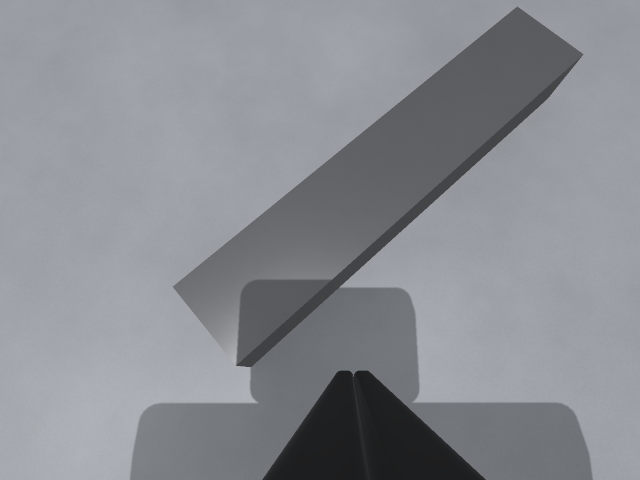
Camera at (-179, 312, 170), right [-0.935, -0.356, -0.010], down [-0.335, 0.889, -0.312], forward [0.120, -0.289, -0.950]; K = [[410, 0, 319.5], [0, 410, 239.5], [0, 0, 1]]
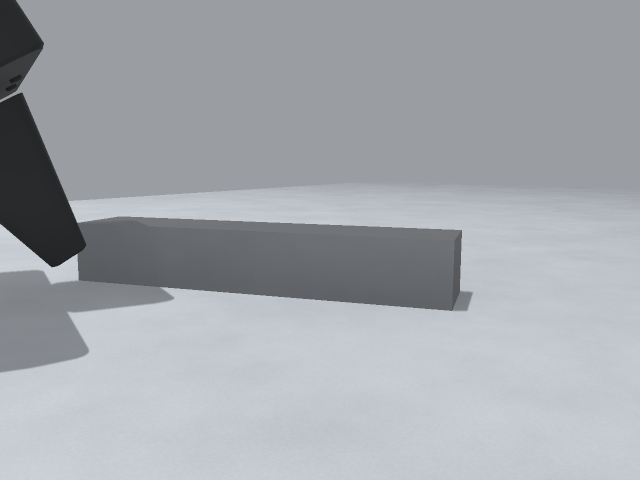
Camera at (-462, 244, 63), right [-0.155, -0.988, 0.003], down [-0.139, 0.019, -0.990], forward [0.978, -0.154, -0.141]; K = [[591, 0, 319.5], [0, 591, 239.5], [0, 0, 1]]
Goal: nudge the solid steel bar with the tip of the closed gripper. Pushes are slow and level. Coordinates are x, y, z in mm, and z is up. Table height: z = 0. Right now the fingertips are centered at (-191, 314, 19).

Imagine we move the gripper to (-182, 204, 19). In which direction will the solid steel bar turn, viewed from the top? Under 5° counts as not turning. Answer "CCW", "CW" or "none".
none

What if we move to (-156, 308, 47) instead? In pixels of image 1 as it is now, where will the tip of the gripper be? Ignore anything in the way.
(254, 331)

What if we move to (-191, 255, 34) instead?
(411, 226)

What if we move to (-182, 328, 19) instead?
(315, 424)
